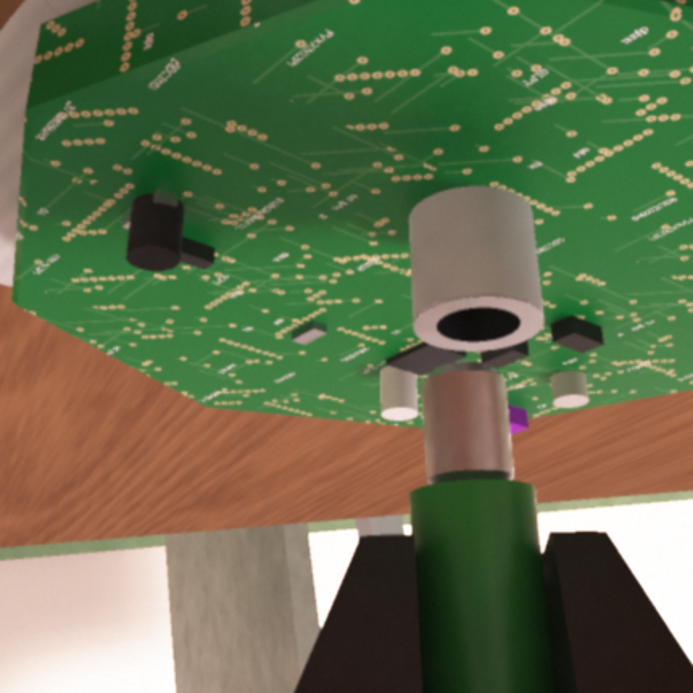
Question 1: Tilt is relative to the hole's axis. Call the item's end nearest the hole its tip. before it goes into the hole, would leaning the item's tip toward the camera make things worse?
yes
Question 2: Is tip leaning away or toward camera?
toward
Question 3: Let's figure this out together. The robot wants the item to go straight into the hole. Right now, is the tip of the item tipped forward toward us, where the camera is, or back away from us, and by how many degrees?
Forward toward us, 5.4 degrees.
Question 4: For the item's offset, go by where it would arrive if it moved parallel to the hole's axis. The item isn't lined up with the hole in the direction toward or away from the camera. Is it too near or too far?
Too near
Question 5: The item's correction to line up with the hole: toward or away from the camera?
Away
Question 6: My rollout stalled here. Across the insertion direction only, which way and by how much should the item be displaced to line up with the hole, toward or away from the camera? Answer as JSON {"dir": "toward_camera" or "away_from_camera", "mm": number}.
{"dir": "away_from_camera", "mm": 2.2}
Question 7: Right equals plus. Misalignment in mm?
-2.3 mm
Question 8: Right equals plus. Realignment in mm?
2.3 mm
